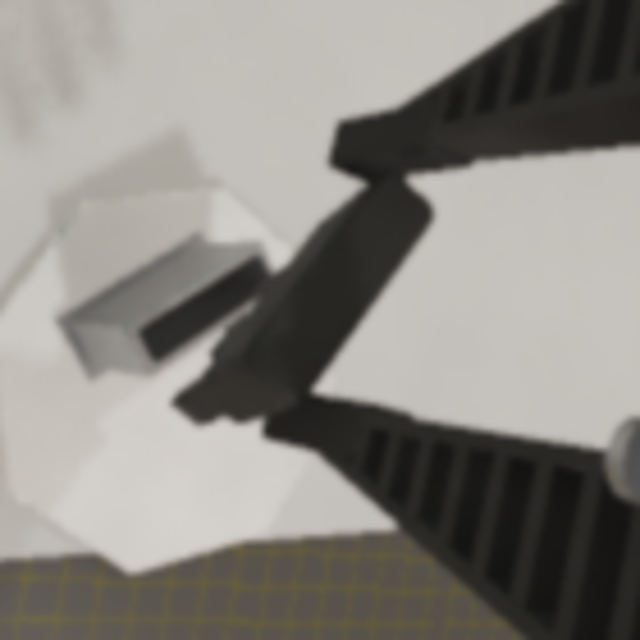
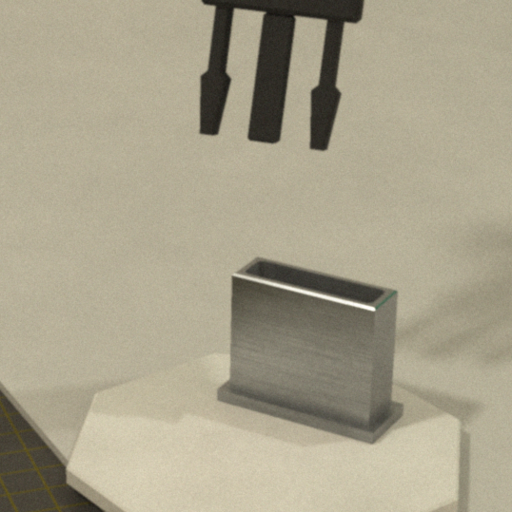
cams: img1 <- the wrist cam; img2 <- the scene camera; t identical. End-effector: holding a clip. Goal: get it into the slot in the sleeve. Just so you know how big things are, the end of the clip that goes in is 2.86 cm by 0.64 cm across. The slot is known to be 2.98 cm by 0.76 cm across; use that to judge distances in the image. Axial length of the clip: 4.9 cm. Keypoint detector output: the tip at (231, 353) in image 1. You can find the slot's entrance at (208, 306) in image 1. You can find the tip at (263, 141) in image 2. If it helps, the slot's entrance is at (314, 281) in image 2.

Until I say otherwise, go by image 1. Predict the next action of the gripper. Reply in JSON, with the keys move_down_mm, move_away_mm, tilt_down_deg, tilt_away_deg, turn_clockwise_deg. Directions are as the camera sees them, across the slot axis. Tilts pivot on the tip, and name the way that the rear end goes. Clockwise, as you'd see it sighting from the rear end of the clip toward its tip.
{"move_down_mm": -7.7, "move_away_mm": 9.8, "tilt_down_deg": 13, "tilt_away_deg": 13, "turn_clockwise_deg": 17}
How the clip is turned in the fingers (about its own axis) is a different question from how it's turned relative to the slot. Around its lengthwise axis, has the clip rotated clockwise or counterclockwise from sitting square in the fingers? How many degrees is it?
25° clockwise
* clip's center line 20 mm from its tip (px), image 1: (270, 328)
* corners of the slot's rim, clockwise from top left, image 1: (134, 330), (259, 251), (276, 284), (154, 366)
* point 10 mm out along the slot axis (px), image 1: (233, 308)
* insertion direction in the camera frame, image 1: [-0.54, 0.01, 0.84]
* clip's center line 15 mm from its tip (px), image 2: (273, 68)
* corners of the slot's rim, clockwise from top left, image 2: (242, 272), (259, 259), (387, 290), (371, 304)
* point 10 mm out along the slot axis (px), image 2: (316, 237)
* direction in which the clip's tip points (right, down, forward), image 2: [-0.12, 0.98, 0.14]
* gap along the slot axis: 28.7 mm
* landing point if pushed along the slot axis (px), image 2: (260, 269)
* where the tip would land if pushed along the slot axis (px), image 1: (156, 344)
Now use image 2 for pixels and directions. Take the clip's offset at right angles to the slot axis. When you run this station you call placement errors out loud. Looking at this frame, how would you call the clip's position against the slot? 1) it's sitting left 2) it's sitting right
1
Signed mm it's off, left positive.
11.4 mm
